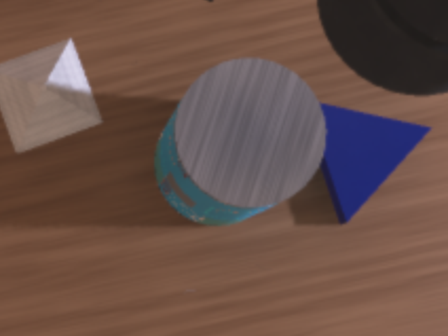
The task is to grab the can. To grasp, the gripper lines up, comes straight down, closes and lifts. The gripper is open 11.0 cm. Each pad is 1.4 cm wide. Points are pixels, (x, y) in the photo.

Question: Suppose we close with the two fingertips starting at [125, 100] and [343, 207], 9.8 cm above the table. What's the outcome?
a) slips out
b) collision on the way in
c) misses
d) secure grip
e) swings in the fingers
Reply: d
